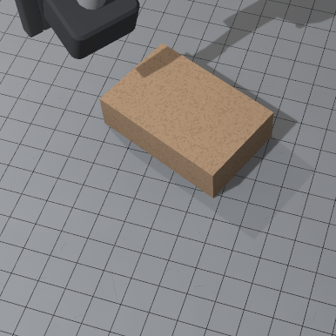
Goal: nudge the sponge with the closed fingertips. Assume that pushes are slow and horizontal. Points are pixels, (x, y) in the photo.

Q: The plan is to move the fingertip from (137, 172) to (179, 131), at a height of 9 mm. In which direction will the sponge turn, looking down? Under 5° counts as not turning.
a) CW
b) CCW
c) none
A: c
